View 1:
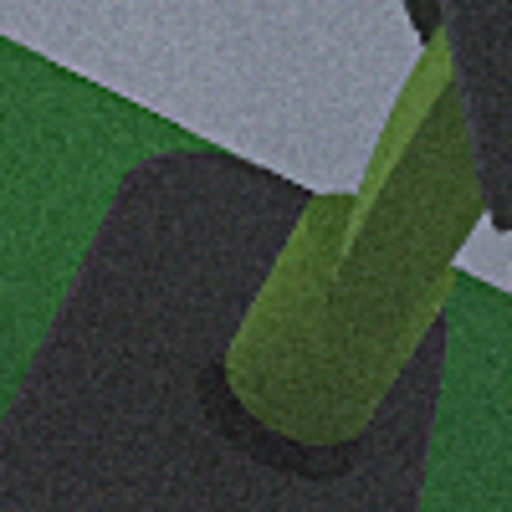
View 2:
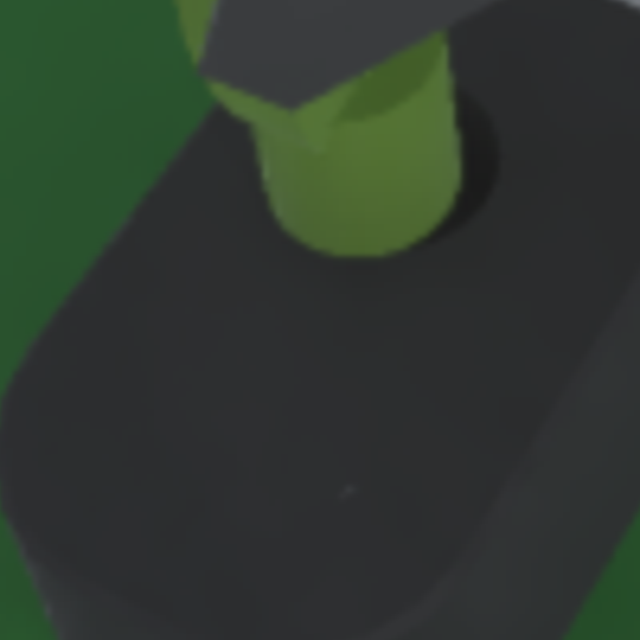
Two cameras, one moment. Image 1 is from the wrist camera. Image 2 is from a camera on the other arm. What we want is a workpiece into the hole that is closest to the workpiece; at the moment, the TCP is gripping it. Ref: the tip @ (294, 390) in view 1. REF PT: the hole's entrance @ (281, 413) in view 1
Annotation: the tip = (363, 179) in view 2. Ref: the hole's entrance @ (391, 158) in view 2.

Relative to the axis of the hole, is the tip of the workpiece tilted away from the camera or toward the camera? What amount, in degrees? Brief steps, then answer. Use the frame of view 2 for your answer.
Tip at (363, 179)
10 mm back along its center line: (348, 83)
If it were straight, that would be at (348, 82)
The difference has a component of 0.5 px toward the camera
At about 13.88 px/mm, that's 0.5 / 13.88 = 0.0 mm
Its upper end leans asin(0.0 / 10) = 0° that way
=> 0°
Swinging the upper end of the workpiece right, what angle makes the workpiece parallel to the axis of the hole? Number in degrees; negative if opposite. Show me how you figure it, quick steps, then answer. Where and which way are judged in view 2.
Tip at (363, 179)
10 mm back along its center line: (348, 83)
If it were straight, that would be at (348, 82)
The difference has a component of 0.2 px left
At about 17.33 px/mm, that's 0.2 / 17.33 = 0.0 mm
Its upper end leans asin(0.0 / 10) = 0° that way
=> 0
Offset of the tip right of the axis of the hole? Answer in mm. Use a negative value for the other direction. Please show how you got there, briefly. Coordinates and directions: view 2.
Tip at (363, 179), hole at (391, 158)
Gap along the axis ≈ 0.7 mm
Pushed straight in, it lands at (365, 185)
Its miss has a component of 30.0 px left
Scale that way ≈ 16.36 px/mm
Offset = 30.0 / 16.36 = 1.8 mm
=> -1.8
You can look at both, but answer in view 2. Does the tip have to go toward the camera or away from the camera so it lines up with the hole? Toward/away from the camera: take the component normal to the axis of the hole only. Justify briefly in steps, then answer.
View 2: tip at (363, 179), hole at (391, 158)
View 1: tip at (294, 390), hole at (281, 413)
Let g be the gap along the axis, d the offset away from view 2's camera, and s the offset to the right in view 2
s ≈ -1.8 mm
In view 2 it looks -1.0 mm out along the axis: 0.57 g + 0.82 d + 0.01 s = -1.0
In view 1 it looks 2.0 mm out along the axis: 0.81 g - 0.4 d - 0.43 s = 2.0
Solving: g = 0.7 mm, d = -1.7 mm
=> away
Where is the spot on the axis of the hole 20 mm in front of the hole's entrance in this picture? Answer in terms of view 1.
(404, 207)
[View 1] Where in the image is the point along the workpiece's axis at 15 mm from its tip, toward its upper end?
(384, 239)
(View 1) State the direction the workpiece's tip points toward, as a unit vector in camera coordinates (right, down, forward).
[-0.43, 0.66, 0.61]
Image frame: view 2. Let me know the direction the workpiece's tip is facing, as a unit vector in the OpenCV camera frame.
[0.03, 0.59, 0.81]
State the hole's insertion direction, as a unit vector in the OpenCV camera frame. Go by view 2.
[0.03, 0.59, 0.80]
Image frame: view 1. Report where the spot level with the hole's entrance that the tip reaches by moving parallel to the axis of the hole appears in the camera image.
(291, 397)
